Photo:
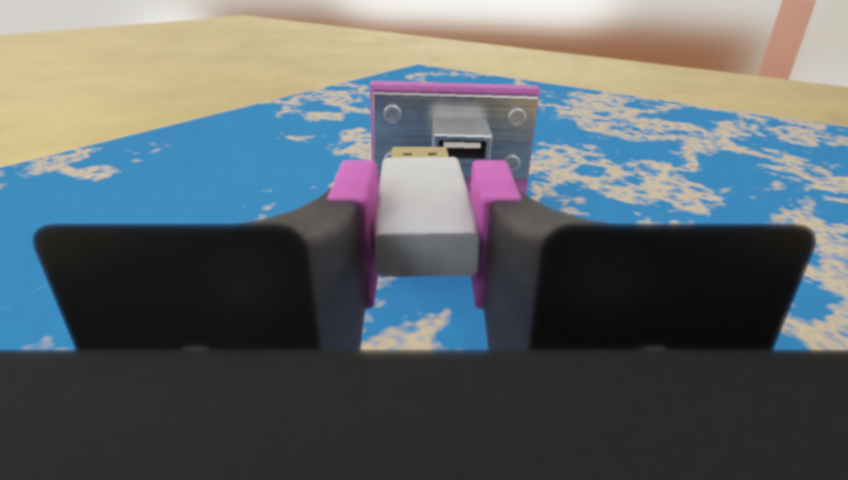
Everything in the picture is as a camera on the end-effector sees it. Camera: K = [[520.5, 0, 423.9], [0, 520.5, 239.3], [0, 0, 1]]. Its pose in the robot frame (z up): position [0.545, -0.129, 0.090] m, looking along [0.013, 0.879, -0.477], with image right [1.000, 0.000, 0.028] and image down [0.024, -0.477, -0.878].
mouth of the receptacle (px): (462, 149)
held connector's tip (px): (419, 156)
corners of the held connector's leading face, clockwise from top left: (392, 146), (446, 146), (446, 165), (392, 166)
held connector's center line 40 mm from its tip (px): (425, 232)
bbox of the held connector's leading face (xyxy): [392, 146, 446, 166]
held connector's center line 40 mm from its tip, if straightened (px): (417, 243)
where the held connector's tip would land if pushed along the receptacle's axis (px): (420, 130)
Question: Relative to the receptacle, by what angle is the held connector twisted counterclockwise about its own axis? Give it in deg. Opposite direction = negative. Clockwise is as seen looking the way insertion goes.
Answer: +1.6
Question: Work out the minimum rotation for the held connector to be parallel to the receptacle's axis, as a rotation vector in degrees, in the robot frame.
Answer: [3, 0, -2]
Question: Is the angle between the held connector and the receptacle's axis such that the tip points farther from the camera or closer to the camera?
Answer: farther
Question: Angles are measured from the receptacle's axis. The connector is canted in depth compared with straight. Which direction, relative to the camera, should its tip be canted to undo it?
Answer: Toward the camera
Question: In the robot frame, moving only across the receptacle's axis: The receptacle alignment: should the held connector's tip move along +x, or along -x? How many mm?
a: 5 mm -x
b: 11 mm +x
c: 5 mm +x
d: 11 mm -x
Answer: b
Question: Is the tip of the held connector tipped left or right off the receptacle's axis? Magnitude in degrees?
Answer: left, 2.1°
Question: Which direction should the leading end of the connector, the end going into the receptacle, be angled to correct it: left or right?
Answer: right
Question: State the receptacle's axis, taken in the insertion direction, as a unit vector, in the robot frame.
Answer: [0.00, 1.00, 0.00]
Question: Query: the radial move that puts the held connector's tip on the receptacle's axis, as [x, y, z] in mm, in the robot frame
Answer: [11.1, 0.0, -4.7]
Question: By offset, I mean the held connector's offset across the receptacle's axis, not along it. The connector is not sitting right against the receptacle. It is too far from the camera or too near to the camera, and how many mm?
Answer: Too near to the camera, by 6 mm.
